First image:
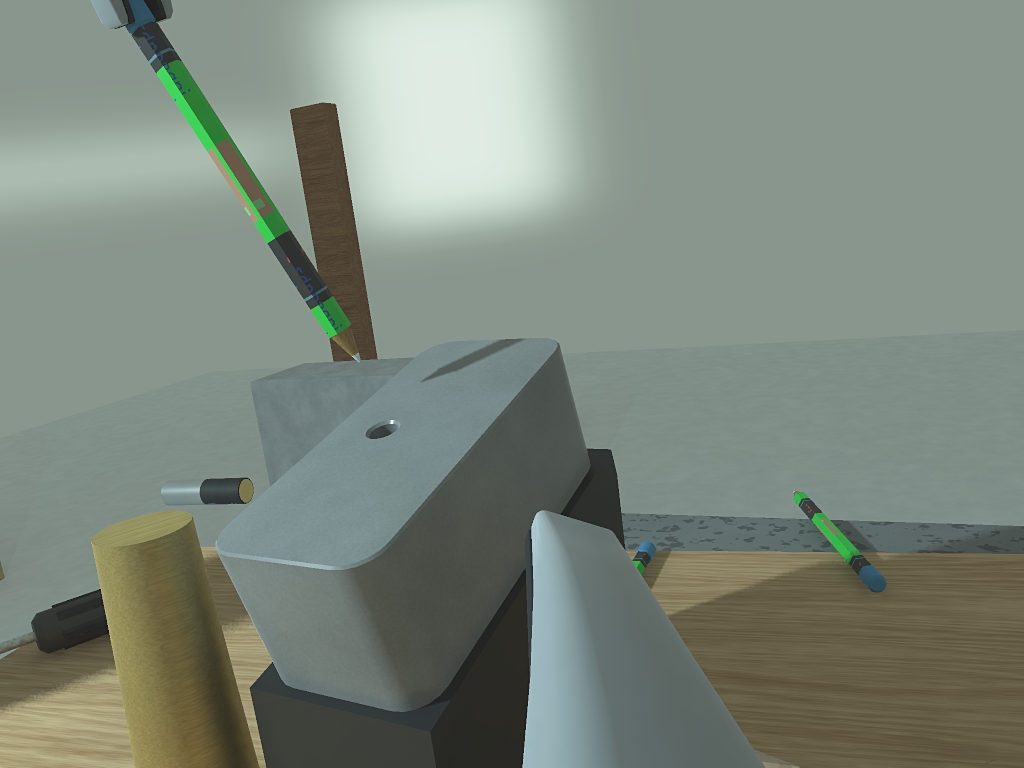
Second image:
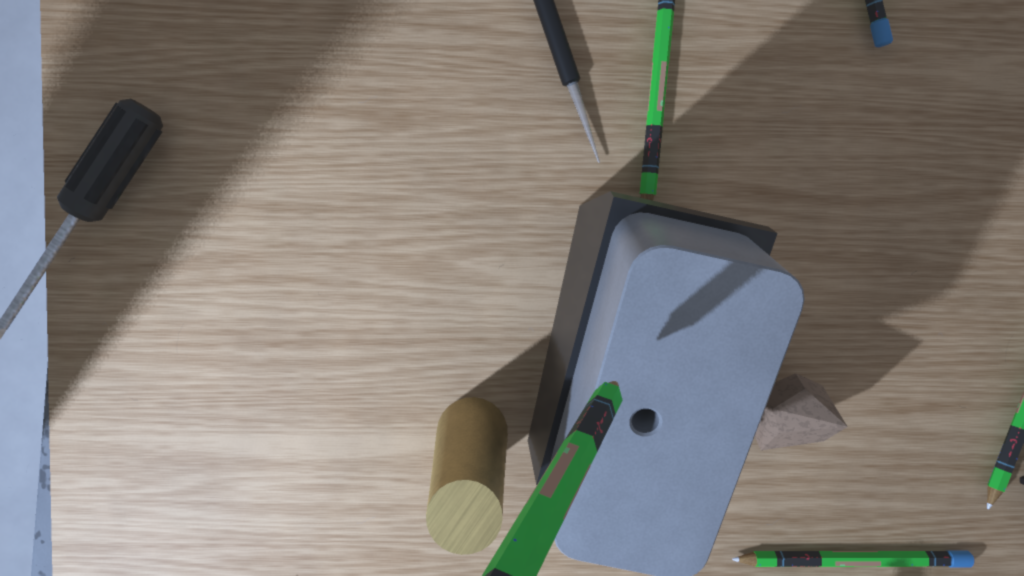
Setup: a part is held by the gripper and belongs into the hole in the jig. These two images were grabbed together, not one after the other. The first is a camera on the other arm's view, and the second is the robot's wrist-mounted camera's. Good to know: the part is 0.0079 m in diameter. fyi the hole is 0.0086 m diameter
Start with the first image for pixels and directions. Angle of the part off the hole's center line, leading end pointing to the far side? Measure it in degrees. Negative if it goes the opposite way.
-13
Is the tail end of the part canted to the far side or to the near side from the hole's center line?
far side
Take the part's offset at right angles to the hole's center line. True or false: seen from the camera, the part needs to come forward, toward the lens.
True
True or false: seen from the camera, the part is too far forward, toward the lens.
False
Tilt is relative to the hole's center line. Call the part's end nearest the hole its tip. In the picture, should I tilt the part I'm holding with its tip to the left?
Yes
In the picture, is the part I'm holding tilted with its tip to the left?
No
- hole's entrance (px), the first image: [382, 429]
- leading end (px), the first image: [359, 361]
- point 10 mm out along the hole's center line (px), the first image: [371, 398]
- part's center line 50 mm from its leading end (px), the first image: [264, 215]
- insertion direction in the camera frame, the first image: [0.25, 0.87, 0.42]
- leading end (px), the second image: [616, 381]
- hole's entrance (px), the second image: [645, 422]
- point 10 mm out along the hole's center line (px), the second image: [651, 438]
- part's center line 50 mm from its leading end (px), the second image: [573, 460]
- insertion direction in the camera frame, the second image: [0.03, -0.32, 0.95]
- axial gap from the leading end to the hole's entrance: 12.8 mm
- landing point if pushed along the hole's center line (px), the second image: [611, 362]
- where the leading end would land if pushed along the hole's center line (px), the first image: [373, 398]
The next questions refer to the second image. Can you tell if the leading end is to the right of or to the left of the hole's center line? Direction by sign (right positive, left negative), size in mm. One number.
-5.1
